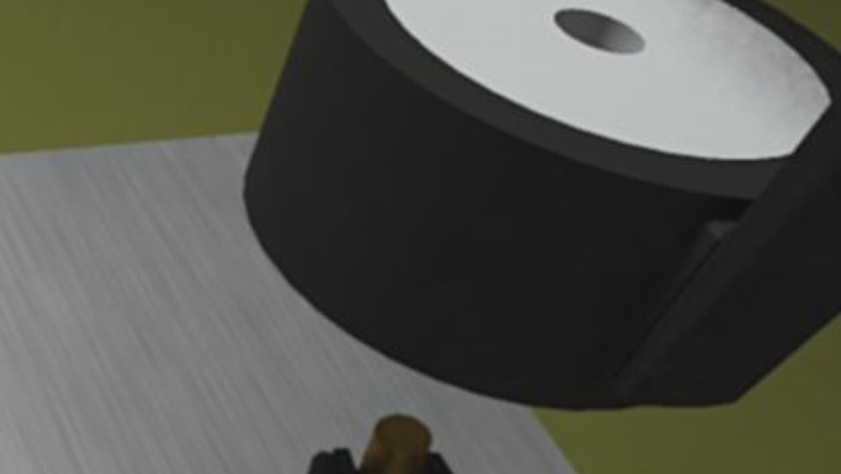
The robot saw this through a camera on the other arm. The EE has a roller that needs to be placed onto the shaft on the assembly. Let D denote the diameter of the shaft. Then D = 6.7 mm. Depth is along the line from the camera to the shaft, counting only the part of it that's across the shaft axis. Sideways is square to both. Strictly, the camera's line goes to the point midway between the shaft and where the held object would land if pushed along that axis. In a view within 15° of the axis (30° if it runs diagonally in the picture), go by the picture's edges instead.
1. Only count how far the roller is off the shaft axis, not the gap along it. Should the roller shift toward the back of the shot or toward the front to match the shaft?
Toward the front

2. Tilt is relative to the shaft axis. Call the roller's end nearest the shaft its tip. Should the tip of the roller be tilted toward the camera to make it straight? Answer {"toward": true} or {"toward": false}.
{"toward": false}

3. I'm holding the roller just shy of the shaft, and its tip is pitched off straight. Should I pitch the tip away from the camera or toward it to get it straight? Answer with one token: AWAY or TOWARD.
AWAY

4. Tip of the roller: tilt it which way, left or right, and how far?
7° to the right

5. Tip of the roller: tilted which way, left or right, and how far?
7° to the left

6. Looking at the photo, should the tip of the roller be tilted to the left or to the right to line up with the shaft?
To the right.

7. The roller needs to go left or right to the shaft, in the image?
Right
